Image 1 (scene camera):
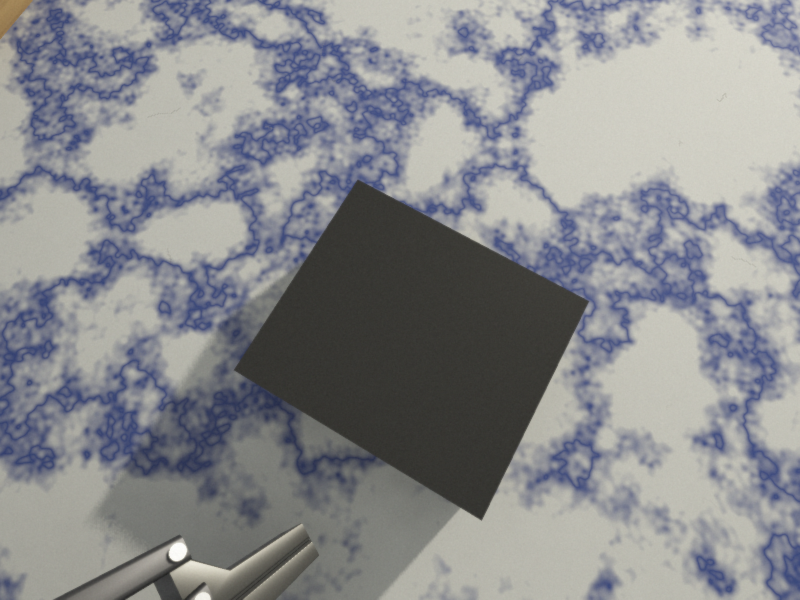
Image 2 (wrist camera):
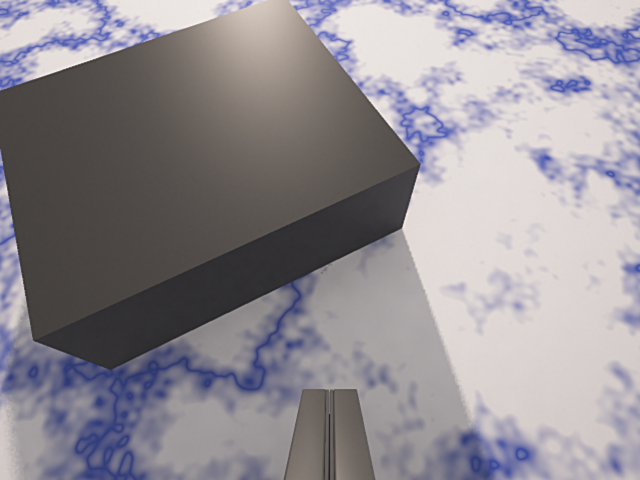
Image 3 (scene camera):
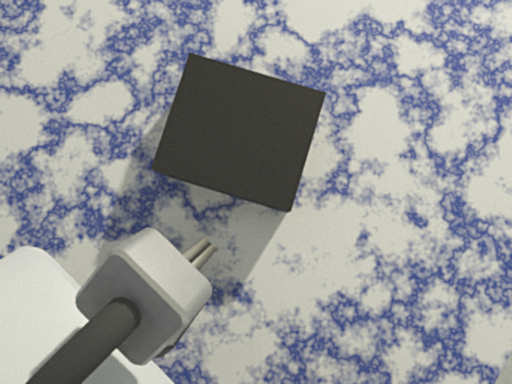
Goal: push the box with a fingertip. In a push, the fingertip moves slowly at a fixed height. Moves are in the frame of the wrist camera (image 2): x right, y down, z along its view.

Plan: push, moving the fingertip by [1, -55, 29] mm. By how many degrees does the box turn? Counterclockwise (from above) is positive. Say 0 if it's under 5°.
18

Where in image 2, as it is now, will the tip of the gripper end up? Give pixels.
[330, 195]

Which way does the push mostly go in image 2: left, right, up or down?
up

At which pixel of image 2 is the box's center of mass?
[205, 164]

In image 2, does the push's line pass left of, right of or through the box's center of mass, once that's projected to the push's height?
Right of it
